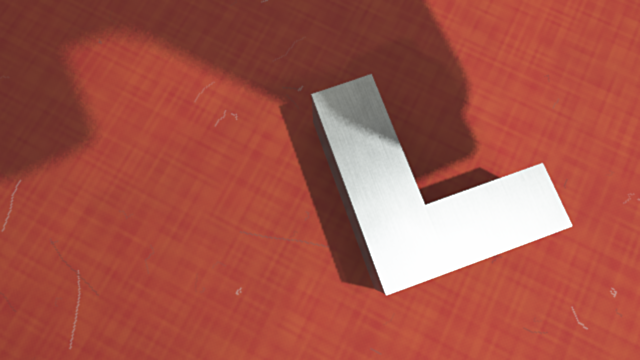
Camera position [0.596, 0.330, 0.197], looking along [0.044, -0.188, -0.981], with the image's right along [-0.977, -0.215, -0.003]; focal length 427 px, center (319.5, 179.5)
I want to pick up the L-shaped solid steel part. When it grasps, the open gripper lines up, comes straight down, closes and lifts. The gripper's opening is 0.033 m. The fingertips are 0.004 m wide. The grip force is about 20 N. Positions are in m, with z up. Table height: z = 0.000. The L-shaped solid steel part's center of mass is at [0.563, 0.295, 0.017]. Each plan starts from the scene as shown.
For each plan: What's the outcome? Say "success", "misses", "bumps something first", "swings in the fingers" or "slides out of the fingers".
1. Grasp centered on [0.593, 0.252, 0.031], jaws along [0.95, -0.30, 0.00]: slides out of the fingers
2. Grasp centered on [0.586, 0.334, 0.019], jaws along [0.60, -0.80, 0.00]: misses
